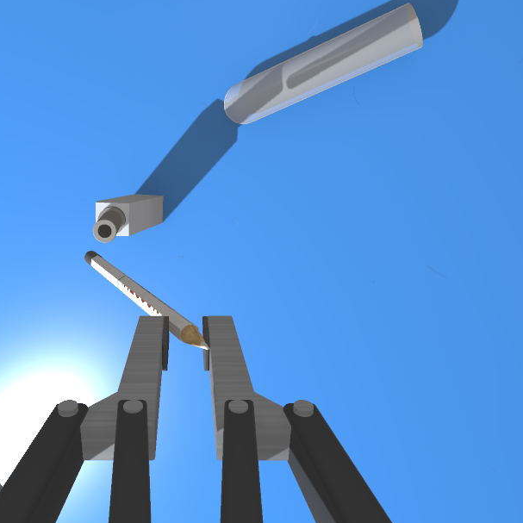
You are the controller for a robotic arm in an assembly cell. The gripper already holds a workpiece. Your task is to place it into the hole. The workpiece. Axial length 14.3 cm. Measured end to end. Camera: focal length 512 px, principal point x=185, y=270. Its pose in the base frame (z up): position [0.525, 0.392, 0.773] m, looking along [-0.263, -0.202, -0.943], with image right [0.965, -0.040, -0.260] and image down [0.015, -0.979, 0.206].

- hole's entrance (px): x=104, y=231
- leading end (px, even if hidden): x=90, y=256
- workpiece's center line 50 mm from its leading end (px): x=117, y=277
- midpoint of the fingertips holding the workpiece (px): x=185, y=328
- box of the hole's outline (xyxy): [97, 224, 111, 237]
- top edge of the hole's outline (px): x=104, y=224
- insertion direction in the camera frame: [-0.06, -0.22, 0.97]

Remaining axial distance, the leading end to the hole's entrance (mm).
Can't tell exactly when looking along the axis: about 5 to 35 mm. A side view would settle it.
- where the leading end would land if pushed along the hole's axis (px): x=93, y=253

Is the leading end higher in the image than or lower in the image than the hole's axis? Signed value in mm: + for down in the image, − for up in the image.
12

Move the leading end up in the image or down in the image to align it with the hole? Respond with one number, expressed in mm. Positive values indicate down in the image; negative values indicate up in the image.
-12

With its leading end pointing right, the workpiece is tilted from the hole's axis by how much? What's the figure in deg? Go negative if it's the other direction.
-21

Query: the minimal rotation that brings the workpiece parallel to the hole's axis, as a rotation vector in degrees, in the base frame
[-1, -21, 0]

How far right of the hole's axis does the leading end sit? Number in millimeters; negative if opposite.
-7

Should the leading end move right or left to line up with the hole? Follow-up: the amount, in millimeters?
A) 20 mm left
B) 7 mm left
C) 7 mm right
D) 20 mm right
C

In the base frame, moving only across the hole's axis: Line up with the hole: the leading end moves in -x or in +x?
+x

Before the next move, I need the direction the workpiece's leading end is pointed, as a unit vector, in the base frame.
[-0.63, 0.04, -0.78]

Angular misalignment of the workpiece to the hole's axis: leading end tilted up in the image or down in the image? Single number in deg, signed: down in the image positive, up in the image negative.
0
